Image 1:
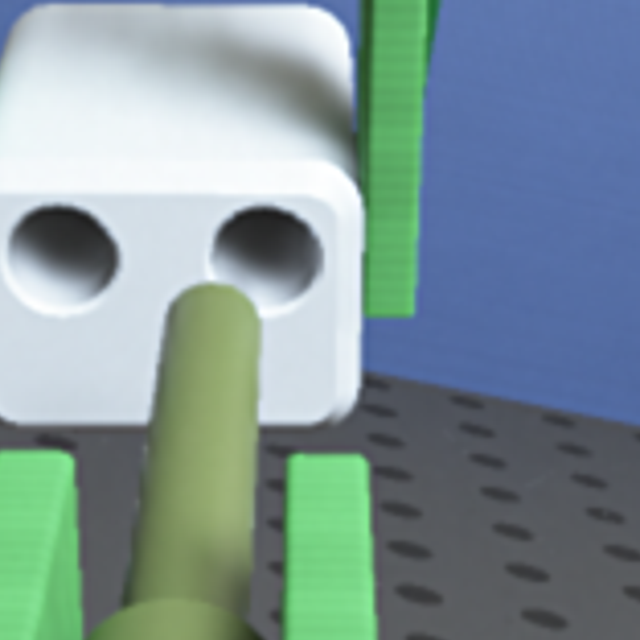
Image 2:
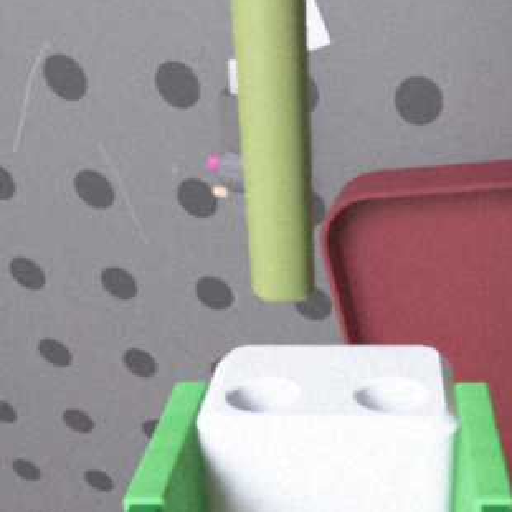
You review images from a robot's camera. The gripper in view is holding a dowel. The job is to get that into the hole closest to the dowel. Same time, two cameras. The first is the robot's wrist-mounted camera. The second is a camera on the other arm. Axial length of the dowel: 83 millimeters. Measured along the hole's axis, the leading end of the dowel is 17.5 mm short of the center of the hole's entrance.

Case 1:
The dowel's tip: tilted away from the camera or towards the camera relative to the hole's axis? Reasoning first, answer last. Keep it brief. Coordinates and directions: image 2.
Tip at [284, 293]
30 mm back along its center line: [272, 73]
If it were straight, that would be at [271, 72]
The difference has a component of 1.4 px towards the camera
At about 1.12 px/mm, that's 1.4 / 1.12 = 1.2 mm
Its back end leans asin(1.2 / 30) = 2° that way, so its tip points away from the camera
=> away
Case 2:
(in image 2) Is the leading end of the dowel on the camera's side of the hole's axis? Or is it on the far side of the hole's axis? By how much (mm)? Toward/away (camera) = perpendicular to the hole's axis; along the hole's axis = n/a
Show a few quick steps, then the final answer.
Image 2: tip at [284, 293], hole at [262, 394]
Image 1: tip at [213, 323], hole at [264, 261]
Let g be the gap along the axis, d the offset away from image 2's camera, and s the offset to the right in image 2
s ≈ 4.4 mm
In image 2 it looks 14.5 mm out along the axis: 0.89 g + 0.46 d - 0.01 s = 14.5
In image 1 it looks 5.8 mm out along the axis: 0.41 g + 0.9 d + 0.14 s = 5.8
Solving: g = 17.5 mm, d = -2.2 mm
=> 2.2 mm to the camera's side
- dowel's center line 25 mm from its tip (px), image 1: [201, 446]
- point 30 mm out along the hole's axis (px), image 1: [262, 402]
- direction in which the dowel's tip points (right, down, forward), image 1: [0.00, -0.49, 0.87]
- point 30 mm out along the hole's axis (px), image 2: [247, 205]
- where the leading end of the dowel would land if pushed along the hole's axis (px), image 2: [290, 398]
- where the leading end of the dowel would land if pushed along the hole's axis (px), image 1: [218, 246]
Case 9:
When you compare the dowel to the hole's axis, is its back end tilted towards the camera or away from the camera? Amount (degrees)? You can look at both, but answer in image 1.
2° towards
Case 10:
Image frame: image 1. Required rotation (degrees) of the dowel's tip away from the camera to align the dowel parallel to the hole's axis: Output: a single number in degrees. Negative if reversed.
-2
